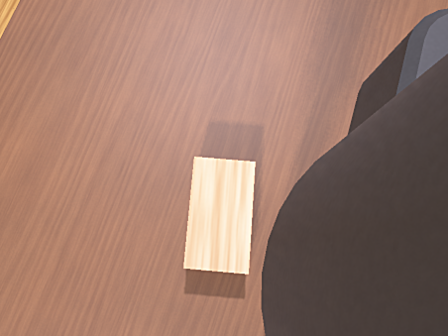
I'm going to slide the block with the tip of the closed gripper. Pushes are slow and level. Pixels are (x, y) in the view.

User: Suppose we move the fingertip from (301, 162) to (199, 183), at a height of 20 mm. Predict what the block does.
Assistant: It slides, and turns counterclockwise by about 50° (seen from above).
